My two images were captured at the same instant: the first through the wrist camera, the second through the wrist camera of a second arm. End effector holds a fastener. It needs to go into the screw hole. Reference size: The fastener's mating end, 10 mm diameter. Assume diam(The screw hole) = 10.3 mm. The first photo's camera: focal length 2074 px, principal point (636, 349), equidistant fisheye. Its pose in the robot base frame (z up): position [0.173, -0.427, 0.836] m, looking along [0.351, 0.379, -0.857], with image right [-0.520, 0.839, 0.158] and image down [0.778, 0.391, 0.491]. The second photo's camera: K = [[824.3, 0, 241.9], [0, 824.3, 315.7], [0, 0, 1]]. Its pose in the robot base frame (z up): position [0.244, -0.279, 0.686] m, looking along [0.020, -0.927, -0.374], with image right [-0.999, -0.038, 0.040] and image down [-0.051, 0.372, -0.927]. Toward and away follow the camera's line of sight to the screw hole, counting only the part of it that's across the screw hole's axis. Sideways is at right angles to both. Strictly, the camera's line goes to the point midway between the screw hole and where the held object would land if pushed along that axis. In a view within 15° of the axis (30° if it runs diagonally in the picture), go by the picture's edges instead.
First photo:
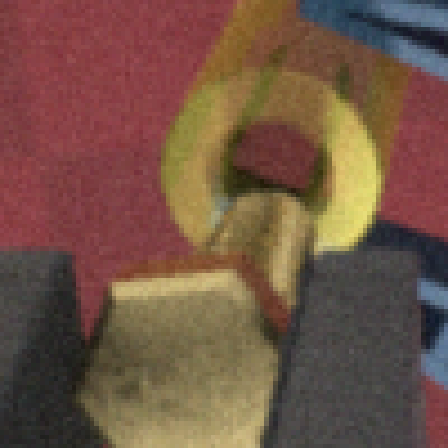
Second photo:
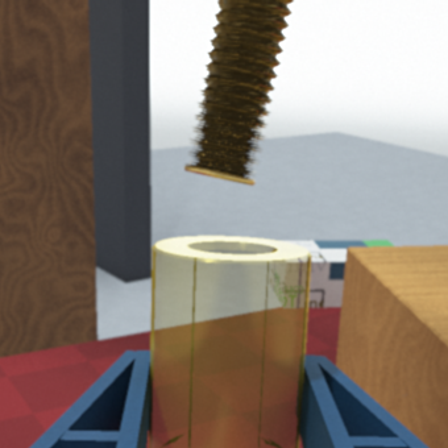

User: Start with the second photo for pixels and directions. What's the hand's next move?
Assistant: Tilt the fastener's back end 9.6 degrees left and 3.7 degrees towards the camera, pivoting on its tip. Move the fastener 2.1 mm right and 2.1 mm away from the camera. Then push it straight in.
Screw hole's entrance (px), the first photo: (270, 176)
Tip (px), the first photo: (267, 241)
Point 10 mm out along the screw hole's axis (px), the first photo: (255, 214)
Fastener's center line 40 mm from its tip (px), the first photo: (204, 353)
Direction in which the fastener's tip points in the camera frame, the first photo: [-0.05, -0.26, 0.96]
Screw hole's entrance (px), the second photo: (232, 247)
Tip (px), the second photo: (219, 178)
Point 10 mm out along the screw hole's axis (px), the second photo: (235, 173)
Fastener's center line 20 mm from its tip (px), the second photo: (251, 24)
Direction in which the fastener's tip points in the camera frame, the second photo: [-0.21, 0.96, 0.16]
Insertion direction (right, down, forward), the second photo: [-0.04, 0.97, 0.23]
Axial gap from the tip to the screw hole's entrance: 9.5 mm
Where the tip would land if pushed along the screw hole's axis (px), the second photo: (216, 249)
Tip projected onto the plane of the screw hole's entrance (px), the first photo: (280, 204)
